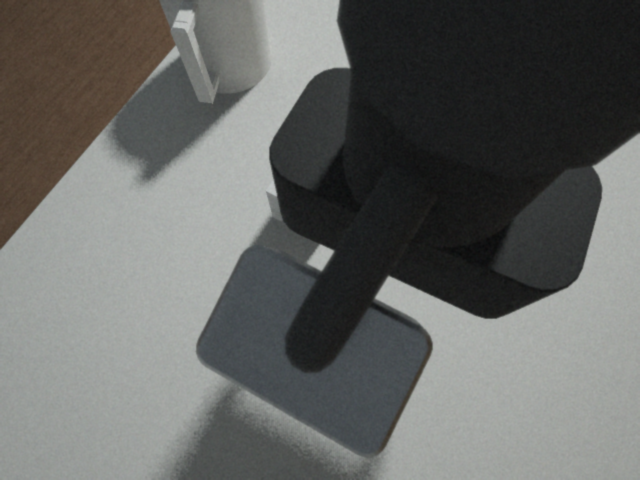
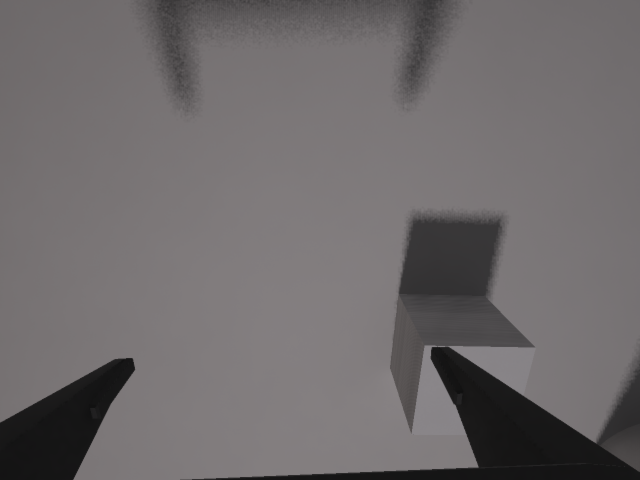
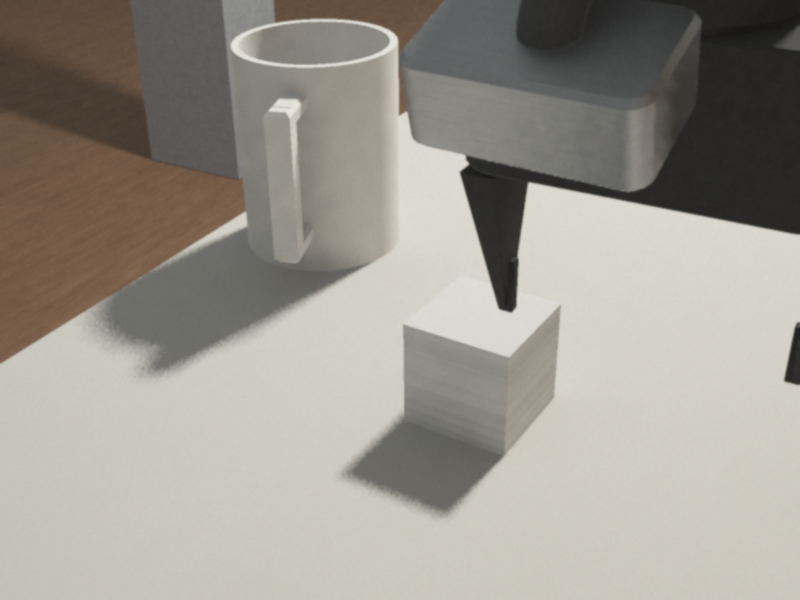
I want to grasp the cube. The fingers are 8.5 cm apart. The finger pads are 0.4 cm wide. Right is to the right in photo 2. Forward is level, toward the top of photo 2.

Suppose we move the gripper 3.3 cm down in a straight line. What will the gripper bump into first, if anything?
Nothing
